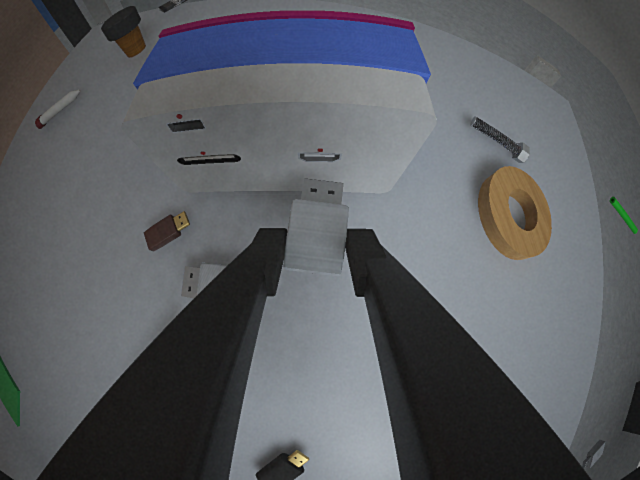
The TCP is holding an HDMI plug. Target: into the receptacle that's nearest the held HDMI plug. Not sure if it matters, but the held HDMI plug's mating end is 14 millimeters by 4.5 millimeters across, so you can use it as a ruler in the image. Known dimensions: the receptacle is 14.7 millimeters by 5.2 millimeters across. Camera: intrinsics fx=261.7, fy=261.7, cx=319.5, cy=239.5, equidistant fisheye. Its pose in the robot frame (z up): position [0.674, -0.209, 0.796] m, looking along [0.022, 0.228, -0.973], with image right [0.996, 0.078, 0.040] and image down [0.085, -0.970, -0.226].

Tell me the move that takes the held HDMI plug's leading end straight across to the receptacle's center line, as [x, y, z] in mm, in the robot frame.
[-1.6, -0.1, 0.5]

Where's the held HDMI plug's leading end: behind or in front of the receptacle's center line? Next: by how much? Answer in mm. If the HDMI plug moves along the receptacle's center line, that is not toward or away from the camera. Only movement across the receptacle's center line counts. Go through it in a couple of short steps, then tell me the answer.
Tip at (323, 182), receptacle at (319, 157)
Gap along the axis ≈ 10.4 mm
Pushed straight in, it lands at (323, 158)
Its miss has a component of 0.8 px away from the viewer
Scale that way ≈ 1.36 px/mm
Offset = 0.8 / 1.36 = 0.6 mm
So: 0.6 mm behind

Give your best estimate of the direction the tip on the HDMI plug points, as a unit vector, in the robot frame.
[0.04, 1.00, 0.02]

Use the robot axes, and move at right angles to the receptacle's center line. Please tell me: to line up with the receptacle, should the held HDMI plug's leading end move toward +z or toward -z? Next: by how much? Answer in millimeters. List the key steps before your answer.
Move to the right ≈ -1.5 mm, along [1.00, 0.07, 0.04]
Move away from the viewer ≈ -0.6 mm, along [0.04, 0.00, -1.00]
z: -1.5 × 0.04 + -0.6 × -1.0 = 0.5 mm
So: 0.5 mm +z

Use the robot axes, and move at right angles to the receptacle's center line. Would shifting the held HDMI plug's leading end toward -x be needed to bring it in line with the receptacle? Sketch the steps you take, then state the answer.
Move to the right ≈ -1.5 mm, along [1.00, 0.07, 0.04]
Move away from the viewer ≈ -0.6 mm, along [0.04, 0.00, -1.00]
x: -1.5 × 1.0 + -0.6 × 0.04 = -1.5 mm
So: Yes

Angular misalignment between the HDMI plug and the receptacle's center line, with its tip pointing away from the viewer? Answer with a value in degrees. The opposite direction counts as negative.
-1

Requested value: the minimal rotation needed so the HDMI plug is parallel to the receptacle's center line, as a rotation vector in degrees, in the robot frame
[-1, 0, 7]

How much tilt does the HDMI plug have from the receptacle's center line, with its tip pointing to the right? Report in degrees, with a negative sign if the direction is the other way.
+7

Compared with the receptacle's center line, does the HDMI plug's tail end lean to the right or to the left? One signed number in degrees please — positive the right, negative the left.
-7
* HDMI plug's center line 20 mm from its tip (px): (316, 236)
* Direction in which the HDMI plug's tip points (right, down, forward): [0.12, -0.97, 0.21]
